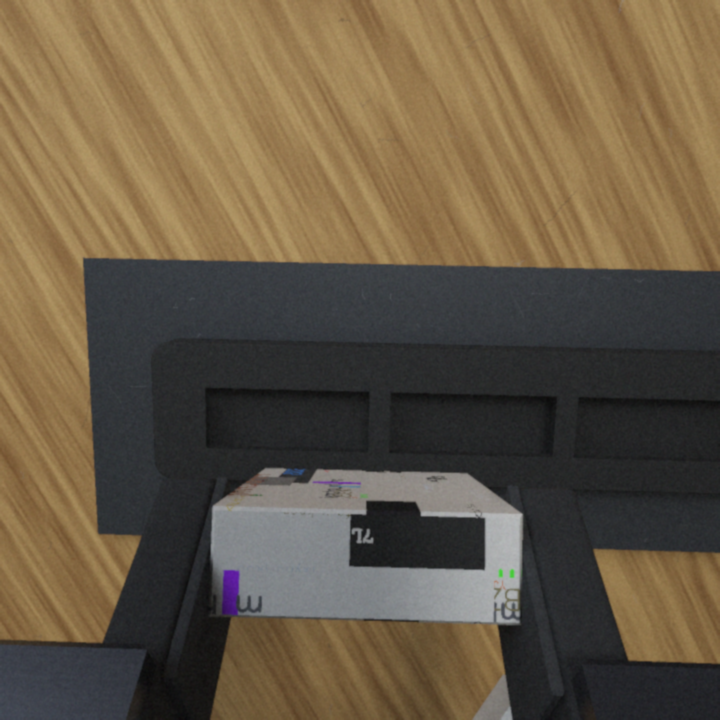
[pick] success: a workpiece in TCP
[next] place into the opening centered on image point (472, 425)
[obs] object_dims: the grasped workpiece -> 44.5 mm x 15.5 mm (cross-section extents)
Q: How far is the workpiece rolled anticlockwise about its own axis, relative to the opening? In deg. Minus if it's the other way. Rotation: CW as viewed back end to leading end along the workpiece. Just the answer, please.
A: 0

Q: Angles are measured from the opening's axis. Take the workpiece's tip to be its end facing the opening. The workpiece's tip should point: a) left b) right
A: b

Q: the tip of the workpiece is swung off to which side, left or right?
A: left

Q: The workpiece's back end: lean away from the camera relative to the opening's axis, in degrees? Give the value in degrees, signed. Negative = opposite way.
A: -12

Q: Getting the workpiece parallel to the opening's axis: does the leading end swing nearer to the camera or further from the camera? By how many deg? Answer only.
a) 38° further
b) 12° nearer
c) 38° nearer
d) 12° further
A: b

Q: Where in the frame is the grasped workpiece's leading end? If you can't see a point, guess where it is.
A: (365,505)

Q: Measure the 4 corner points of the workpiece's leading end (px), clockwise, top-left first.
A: (268,470), (464,475), (463,541), (266,536)

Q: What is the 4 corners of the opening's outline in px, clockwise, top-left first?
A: (390,392), (557,396), (552,457), (388,453)

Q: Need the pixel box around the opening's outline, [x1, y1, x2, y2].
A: [388, 392, 557, 457]

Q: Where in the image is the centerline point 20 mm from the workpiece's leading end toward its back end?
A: (365,526)

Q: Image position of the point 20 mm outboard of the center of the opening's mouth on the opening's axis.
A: (486,446)

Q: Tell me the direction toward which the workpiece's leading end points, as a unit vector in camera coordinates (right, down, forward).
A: [0.01, 0.07, 1.00]

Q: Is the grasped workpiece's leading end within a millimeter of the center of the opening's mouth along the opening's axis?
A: no

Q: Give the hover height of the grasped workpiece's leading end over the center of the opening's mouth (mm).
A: 38.2 mm

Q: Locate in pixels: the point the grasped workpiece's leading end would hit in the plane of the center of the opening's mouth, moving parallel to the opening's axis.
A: (367,451)
